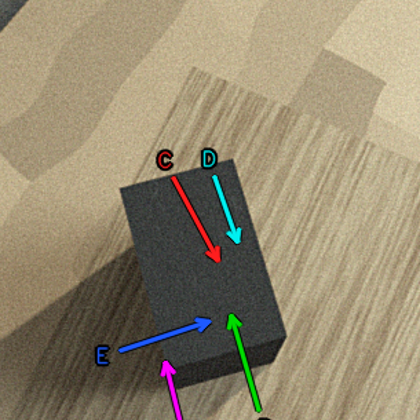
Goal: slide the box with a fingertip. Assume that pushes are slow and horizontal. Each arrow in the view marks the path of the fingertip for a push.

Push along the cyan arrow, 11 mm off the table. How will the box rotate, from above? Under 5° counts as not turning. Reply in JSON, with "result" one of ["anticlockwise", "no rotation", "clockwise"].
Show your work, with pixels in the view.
The push goes from (214, 176) to (237, 241).
In the view, it goes mostly down.
The center of mass is at (203, 283). Projected to the push's height, it's at (204, 297).
The push's line passes right of the center of mass.
Pushing down, right of the center of mass, turns it clockwise.
Answer: {"result": "clockwise"}
